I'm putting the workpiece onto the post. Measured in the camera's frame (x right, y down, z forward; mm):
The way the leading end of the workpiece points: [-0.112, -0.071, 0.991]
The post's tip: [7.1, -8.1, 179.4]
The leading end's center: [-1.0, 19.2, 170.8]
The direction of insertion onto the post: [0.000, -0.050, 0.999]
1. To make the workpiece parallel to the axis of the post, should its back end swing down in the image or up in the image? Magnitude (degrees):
up, 1 deg
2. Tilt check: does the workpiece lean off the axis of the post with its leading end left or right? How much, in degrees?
left, 6 deg
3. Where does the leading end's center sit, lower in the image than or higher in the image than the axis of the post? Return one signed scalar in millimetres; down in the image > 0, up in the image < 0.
26.8
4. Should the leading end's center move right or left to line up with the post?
right
